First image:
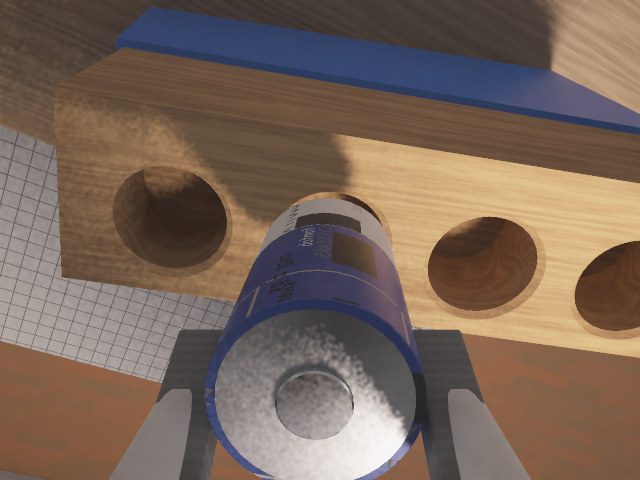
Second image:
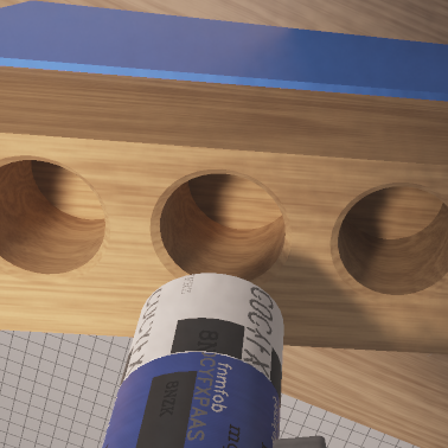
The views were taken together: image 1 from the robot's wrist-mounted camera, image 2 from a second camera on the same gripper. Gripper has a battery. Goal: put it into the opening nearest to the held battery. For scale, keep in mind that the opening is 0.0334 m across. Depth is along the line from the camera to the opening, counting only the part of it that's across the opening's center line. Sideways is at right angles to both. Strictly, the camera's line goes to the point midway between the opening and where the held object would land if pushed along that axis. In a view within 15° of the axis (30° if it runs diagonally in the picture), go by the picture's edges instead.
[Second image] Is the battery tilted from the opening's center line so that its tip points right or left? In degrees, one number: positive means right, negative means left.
-7
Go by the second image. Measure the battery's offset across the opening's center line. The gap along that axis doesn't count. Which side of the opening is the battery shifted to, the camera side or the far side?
The far side, 8.7 mm.
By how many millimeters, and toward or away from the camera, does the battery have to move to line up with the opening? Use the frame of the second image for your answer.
8.7 mm toward the camera.
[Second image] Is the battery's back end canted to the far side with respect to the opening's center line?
Yes
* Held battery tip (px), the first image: (326, 262)
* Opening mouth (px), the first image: (329, 246)
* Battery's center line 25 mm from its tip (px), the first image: (323, 303)
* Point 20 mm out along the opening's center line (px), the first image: (330, 281)
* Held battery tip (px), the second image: (212, 326)
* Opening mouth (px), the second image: (221, 234)
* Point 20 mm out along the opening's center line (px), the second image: (206, 272)
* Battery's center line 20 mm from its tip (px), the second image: (201, 395)
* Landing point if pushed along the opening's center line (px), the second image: (231, 267)
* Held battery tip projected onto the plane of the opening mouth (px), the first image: (325, 215)
